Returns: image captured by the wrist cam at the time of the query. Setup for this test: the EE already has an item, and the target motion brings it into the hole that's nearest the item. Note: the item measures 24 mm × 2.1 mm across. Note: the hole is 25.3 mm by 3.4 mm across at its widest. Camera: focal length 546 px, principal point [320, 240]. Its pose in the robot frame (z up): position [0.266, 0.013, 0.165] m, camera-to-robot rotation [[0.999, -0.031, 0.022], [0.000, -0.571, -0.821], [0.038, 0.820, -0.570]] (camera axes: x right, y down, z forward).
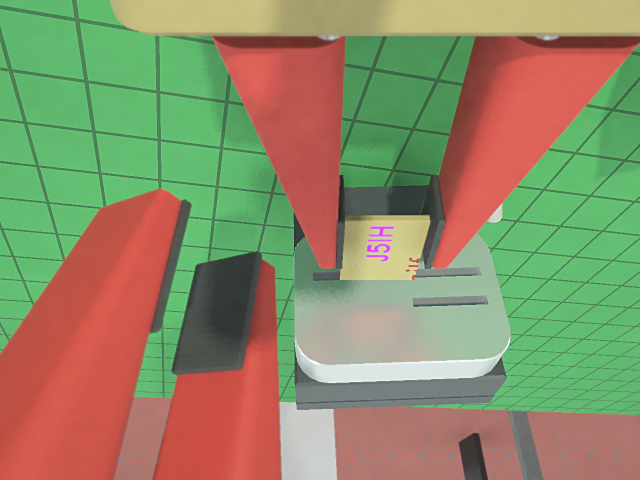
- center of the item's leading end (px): [376, 277]
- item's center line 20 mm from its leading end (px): [382, 242]
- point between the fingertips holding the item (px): [381, 246]
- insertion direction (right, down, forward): [0.00, 0.57, 0.82]
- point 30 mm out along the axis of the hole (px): [353, 224]
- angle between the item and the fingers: 0°
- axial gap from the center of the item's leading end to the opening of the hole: 0.010 m
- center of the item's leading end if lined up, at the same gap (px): [350, 259]
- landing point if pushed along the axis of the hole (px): [374, 292]
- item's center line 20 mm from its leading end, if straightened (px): [382, 242]
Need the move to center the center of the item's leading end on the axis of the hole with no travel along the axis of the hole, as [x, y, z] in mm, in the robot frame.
[-8.0, 0.0, -7.2]
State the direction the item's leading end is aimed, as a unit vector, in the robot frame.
[0.00, -1.00, 0.00]
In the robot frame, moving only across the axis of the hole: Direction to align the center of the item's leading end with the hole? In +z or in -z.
-z
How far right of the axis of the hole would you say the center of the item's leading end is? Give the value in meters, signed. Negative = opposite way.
0.009
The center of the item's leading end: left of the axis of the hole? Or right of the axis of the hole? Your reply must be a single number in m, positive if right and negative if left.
0.009
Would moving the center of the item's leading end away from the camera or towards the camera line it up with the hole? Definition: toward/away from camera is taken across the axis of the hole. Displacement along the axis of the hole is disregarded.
away
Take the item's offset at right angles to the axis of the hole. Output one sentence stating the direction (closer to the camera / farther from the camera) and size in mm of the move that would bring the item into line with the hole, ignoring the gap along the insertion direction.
Move it 6 mm farther from the camera.
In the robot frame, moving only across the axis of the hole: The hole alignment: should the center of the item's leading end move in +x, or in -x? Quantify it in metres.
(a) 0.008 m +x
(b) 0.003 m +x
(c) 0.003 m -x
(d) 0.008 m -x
d
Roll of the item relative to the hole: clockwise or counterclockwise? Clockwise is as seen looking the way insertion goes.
clockwise
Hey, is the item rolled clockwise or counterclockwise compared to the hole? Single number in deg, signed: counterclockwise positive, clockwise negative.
-2
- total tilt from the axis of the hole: 0°
